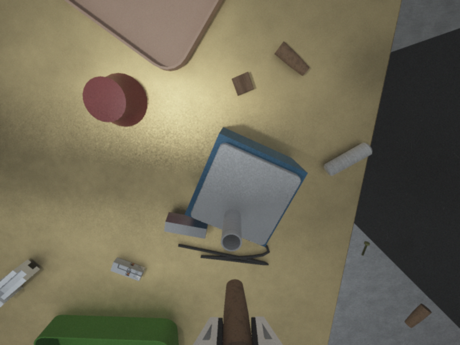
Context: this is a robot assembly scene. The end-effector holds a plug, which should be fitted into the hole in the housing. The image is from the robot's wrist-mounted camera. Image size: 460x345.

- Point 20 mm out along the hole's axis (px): (230, 258)
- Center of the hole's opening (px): (231, 242)
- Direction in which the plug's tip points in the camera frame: [-0.02, -0.31, 0.95]
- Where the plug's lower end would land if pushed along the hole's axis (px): (235, 246)
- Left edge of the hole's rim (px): (222, 242)
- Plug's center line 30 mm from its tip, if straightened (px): (234, 331)
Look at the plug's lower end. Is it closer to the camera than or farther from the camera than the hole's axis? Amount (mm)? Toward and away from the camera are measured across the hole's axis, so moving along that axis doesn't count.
Farther, 4.3 mm
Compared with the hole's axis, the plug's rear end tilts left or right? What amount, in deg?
Right, 3°
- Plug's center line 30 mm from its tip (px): (236, 332)
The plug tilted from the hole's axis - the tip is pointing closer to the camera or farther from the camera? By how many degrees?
Closer, 1°
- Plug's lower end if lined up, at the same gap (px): (230, 280)
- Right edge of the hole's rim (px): (240, 242)
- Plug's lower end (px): (234, 285)
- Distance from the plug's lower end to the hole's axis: 5.3 mm
